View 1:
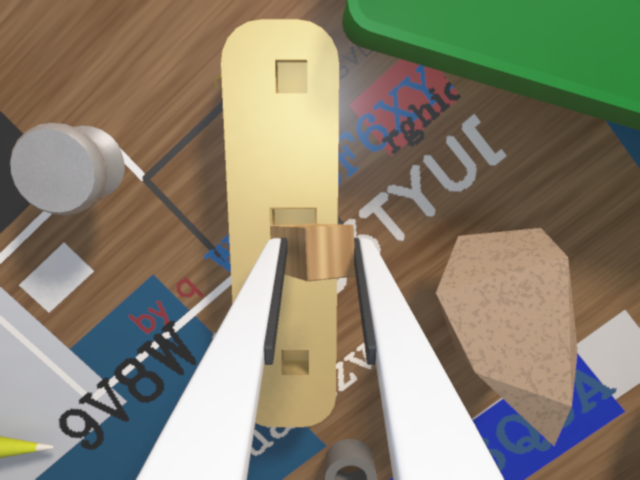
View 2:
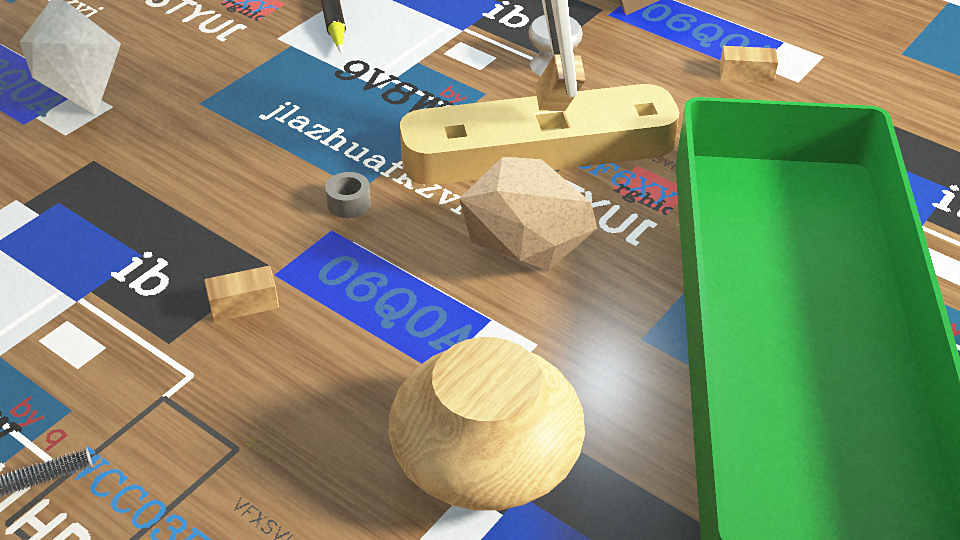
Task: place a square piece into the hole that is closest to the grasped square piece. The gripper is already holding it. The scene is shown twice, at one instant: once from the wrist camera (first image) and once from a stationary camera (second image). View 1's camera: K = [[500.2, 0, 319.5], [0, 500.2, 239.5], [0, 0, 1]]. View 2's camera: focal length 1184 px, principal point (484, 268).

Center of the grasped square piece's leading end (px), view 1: (291, 246)
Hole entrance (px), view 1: (293, 230)
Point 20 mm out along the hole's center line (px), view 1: (289, 247)
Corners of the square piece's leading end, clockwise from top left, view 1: (269, 225), (310, 223), (312, 266), (271, 270)
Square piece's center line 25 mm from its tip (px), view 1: (327, 252)
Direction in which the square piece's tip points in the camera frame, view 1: [-0.40, -0.04, 0.91]
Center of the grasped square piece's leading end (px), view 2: (549, 99)
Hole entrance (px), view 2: (552, 120)
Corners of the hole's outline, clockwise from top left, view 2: (535, 113), (562, 110), (569, 127), (541, 130)
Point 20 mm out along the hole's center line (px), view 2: (554, 85)
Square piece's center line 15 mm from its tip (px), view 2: (560, 81)
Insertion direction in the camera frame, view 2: [-0.01, 0.72, 0.70]
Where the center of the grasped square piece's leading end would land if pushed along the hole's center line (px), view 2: (548, 120)
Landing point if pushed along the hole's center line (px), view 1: (293, 235)
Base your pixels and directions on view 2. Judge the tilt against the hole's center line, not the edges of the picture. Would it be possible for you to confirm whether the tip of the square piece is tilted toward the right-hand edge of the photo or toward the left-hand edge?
It is tilted toward the left-hand edge.
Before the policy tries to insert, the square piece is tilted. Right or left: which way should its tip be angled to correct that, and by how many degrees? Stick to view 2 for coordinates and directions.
Right, 17 degrees
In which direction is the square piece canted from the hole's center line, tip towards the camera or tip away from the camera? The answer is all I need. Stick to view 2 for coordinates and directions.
Away
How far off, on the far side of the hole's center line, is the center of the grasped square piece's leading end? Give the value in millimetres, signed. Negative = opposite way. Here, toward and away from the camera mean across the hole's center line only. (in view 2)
-0.5
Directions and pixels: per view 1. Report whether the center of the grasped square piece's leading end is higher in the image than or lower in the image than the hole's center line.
Lower
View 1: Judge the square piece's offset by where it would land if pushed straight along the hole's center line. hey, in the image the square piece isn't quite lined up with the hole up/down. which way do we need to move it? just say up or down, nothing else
up
